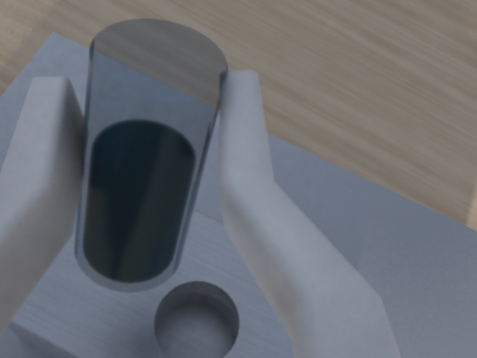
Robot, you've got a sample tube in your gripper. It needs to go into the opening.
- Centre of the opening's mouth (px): x=197, y=322
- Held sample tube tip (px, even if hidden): x=128, y=250
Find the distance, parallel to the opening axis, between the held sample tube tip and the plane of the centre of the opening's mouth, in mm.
Hard to tell when looking along the axis: probably 52 to 73 mm. A side view would help.
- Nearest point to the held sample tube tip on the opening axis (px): x=206, y=265
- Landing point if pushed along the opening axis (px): x=138, y=311
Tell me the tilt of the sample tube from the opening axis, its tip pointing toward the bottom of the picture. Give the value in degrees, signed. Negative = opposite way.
19
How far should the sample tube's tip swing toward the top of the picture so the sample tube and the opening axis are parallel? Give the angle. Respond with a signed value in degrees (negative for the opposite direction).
19
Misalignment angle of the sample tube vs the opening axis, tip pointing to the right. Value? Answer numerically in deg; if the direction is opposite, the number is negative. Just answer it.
-7
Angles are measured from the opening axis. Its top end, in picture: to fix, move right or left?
left
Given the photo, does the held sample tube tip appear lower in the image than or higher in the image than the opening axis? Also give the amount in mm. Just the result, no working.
2.8 mm higher
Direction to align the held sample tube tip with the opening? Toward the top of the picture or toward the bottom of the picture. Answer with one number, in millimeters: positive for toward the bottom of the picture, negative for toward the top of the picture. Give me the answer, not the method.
2.8
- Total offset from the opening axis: 17.3 mm
